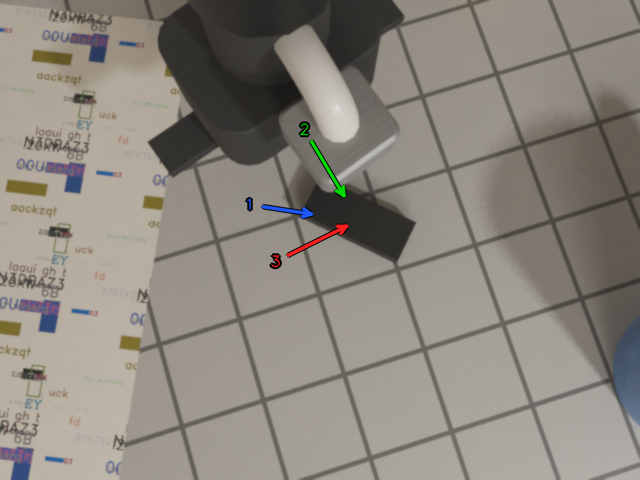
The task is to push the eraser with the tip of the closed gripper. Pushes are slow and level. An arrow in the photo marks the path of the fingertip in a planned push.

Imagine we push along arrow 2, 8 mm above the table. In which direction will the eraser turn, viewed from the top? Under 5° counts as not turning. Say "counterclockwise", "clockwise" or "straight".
counterclockwise
